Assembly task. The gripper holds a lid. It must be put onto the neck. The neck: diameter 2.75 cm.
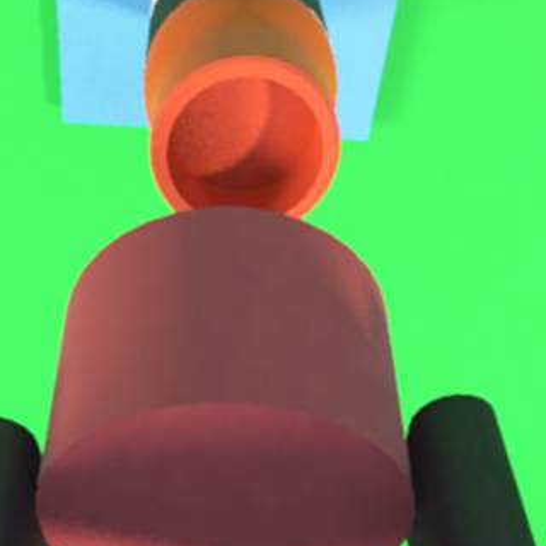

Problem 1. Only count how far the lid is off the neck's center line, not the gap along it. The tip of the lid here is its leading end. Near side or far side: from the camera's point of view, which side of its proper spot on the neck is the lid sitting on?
Near side

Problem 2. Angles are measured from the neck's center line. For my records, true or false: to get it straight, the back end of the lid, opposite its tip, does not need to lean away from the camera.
True

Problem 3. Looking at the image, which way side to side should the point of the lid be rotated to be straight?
Left

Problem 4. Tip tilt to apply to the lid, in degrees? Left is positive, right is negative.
+2°

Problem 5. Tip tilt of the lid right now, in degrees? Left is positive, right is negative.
-2°

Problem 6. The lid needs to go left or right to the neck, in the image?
Right
